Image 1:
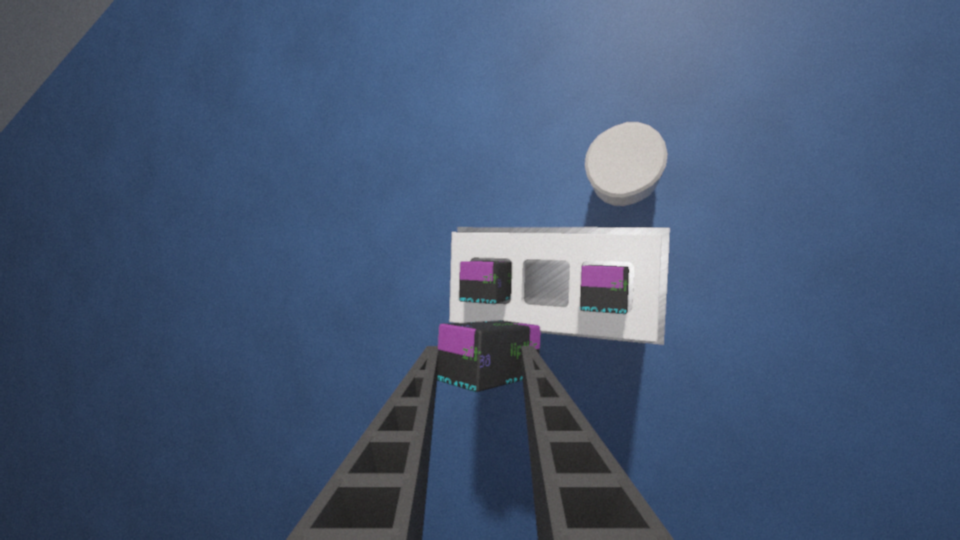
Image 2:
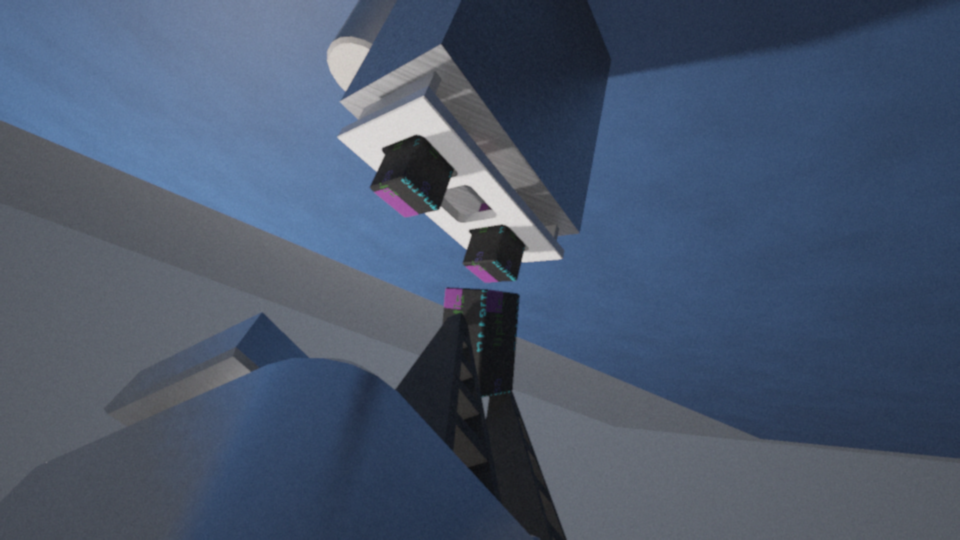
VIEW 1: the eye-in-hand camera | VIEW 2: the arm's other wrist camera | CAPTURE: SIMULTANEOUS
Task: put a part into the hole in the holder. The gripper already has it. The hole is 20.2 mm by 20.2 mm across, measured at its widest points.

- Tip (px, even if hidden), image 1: [519, 347]
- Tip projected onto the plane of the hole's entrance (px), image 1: [540, 329]
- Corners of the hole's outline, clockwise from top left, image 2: [426, 193], [468, 183], [500, 217], [459, 223]
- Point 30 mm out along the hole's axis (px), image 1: [528, 288]
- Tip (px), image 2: [483, 290]
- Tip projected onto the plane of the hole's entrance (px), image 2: [508, 198]
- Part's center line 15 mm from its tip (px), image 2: [478, 339]
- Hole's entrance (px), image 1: [545, 283]
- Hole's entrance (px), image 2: [463, 205]
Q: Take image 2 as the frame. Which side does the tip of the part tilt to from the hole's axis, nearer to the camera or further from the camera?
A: Nearer
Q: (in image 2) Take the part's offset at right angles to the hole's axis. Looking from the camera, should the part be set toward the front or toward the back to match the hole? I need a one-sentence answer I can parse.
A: It should be set toward the back.
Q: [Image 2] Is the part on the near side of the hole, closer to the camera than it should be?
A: Yes
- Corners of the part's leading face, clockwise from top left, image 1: [502, 321], [540, 326], [537, 375], [499, 366]
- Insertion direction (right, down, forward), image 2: [0.26, -0.88, 0.40]
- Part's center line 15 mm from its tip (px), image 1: [490, 351]
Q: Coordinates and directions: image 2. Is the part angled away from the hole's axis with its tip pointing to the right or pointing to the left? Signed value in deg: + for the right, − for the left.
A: -12
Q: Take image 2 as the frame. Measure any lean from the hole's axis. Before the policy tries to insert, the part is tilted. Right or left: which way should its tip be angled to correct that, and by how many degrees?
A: Right, 12 degrees
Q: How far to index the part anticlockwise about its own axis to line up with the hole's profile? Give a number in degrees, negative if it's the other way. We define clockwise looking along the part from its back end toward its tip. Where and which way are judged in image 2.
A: -1
